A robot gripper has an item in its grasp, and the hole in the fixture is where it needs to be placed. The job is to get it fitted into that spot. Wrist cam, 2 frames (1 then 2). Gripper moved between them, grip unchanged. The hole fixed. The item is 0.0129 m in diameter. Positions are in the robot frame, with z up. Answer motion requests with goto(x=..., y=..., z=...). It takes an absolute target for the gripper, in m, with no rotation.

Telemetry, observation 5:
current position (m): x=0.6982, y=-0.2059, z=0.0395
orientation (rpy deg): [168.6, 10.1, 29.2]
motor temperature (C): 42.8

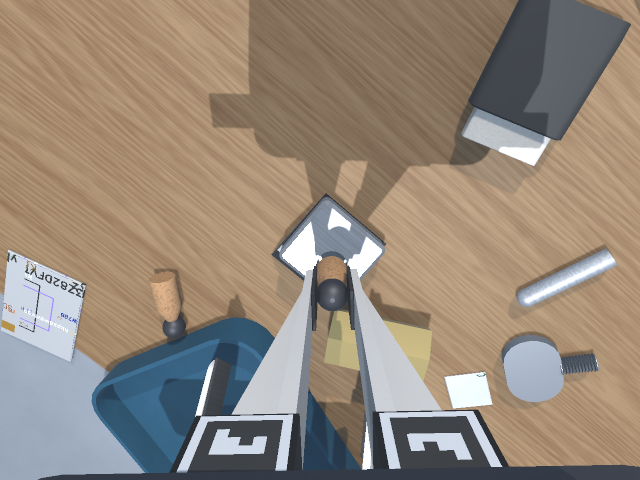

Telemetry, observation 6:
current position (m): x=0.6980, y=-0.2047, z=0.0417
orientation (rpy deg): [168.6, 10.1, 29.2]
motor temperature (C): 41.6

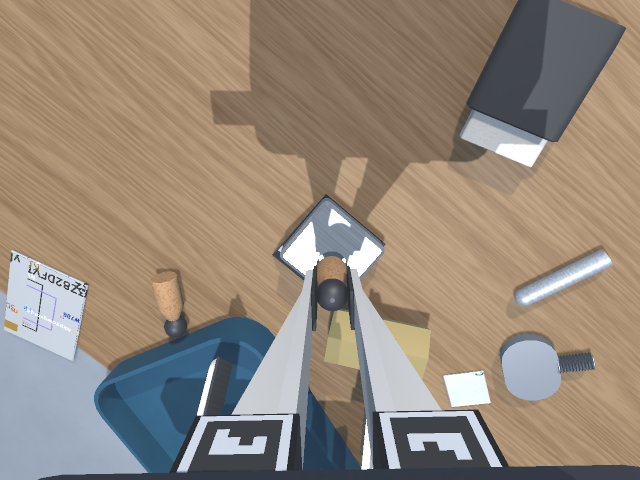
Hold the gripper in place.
goto(x=0.6980, y=-0.2047, z=0.0417)
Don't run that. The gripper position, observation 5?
x=0.6982, y=-0.2059, z=0.0395
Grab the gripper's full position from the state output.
x=0.6980, y=-0.2047, z=0.0417
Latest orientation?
[168.6, 10.1, 29.2]
